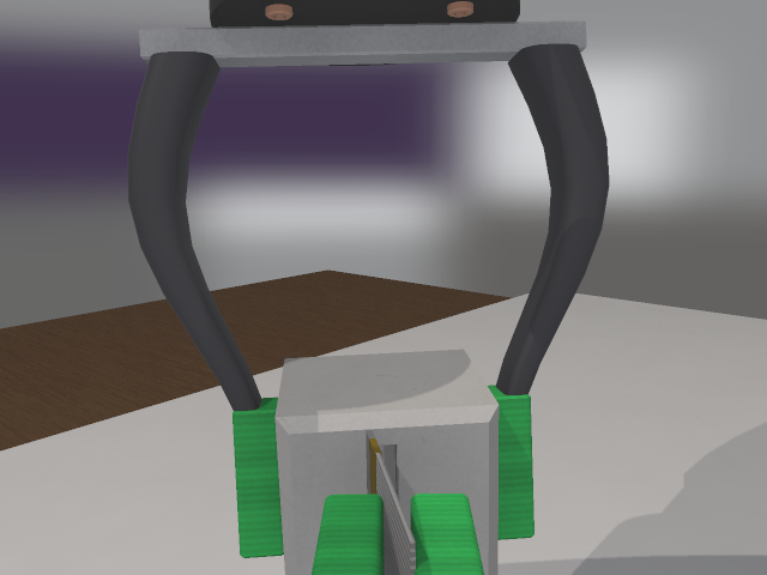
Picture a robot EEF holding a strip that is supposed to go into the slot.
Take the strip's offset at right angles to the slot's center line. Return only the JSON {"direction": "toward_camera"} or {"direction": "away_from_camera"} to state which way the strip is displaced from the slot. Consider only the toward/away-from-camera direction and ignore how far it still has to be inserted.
{"direction": "toward_camera"}
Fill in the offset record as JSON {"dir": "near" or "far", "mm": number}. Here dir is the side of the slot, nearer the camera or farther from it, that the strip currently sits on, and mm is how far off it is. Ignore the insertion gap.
{"dir": "near", "mm": 5.2}
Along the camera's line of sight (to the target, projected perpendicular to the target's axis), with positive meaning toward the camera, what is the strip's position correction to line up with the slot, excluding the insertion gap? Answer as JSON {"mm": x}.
{"mm": -5.2}
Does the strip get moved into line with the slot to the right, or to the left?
right
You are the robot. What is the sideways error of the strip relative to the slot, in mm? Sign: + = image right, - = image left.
-3.6 mm
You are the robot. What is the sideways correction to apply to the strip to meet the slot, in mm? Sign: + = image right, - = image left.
+3.6 mm
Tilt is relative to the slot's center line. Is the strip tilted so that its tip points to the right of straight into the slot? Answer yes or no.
no
